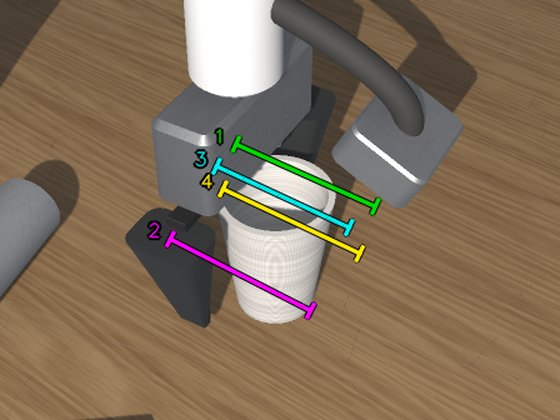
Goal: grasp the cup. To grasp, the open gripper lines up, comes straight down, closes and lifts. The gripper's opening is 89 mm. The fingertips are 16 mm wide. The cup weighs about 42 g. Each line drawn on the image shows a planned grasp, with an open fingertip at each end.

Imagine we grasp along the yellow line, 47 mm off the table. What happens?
It's held firmly, and lifts cleanly.
